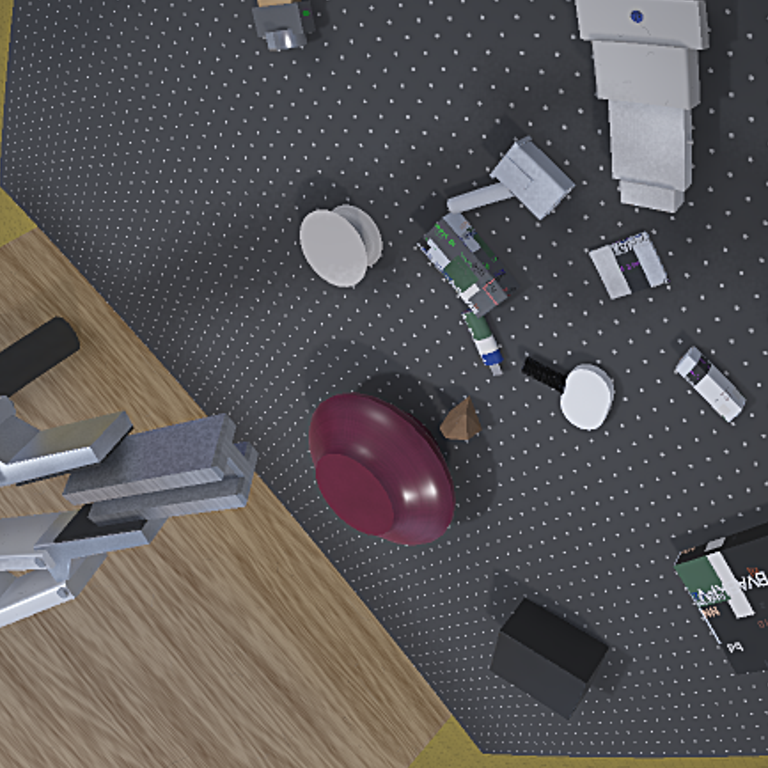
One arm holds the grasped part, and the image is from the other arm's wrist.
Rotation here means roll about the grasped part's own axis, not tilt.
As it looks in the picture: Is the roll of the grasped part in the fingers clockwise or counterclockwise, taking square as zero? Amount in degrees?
20.2° counterclockwise
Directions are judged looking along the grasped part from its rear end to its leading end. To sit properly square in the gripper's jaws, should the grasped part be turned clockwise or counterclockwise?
counterclockwise
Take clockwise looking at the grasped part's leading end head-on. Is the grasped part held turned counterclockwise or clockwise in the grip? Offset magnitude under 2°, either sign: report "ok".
counterclockwise
